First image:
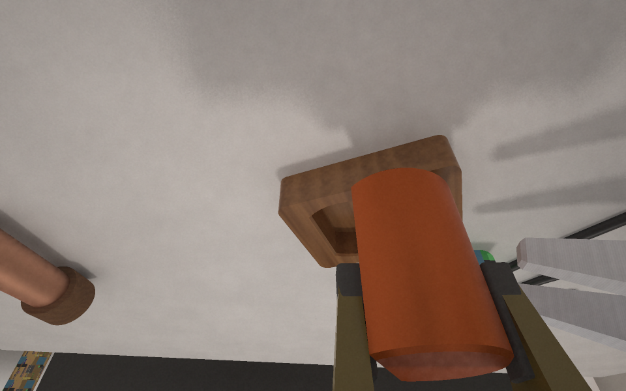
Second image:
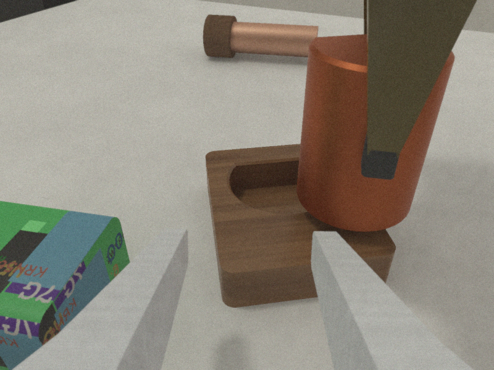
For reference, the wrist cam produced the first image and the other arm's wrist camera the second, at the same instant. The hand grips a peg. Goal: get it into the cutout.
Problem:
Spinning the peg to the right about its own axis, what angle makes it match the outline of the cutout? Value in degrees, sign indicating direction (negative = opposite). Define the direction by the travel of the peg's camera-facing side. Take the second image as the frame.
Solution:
-2
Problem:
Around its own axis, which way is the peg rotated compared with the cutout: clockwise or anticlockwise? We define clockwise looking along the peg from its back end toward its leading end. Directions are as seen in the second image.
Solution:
Anticlockwise
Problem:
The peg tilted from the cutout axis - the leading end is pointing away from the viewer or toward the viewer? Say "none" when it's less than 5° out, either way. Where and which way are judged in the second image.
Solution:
none
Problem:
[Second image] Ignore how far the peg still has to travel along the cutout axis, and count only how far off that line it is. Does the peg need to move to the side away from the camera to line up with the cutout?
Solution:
Yes
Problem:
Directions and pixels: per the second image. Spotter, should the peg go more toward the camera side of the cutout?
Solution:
No
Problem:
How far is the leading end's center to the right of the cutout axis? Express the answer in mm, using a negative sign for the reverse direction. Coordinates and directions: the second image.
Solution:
26.7
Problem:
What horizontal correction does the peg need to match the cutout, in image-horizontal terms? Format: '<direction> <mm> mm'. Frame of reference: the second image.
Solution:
left 26.7 mm
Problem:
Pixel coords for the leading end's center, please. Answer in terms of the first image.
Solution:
(393, 203)
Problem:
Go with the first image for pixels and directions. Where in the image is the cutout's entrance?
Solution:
(351, 232)
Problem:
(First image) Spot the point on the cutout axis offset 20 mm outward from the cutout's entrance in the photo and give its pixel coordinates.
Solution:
(356, 273)
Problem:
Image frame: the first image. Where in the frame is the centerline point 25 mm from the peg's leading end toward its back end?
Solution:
(406, 264)
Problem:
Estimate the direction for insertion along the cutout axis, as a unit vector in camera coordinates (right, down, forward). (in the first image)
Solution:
[0.00, -0.77, 0.64]
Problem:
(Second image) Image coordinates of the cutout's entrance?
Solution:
(282, 177)
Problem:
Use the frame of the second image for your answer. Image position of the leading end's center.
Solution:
(351, 196)
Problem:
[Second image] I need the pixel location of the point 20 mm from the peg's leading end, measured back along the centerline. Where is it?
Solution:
(360, 148)
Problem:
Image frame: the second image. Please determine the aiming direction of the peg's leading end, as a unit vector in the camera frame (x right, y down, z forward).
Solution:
[0.00, 0.81, 0.58]
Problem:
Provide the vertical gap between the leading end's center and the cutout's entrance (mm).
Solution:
4.6
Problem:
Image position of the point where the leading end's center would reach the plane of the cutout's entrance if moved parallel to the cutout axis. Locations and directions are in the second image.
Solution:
(350, 206)
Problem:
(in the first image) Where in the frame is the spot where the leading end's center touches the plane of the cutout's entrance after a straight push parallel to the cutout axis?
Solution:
(391, 193)
